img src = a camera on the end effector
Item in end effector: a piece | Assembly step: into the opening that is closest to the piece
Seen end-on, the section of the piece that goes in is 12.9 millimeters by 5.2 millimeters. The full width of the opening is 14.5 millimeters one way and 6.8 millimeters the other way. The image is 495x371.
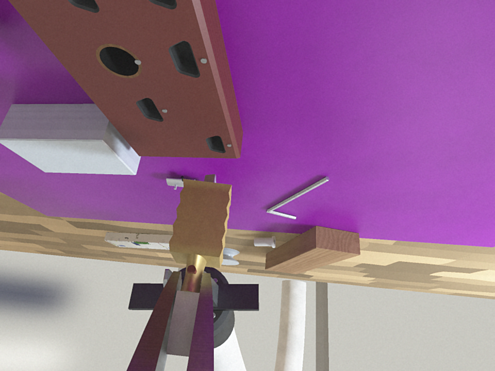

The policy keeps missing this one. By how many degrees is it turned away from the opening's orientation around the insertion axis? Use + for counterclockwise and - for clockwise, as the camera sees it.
-10°

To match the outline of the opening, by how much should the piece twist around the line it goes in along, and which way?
Anticlockwise, 10°.

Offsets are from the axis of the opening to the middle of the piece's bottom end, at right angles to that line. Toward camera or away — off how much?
5.3 mm away from the camera.

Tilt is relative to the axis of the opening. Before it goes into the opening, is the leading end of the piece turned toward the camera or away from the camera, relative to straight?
away
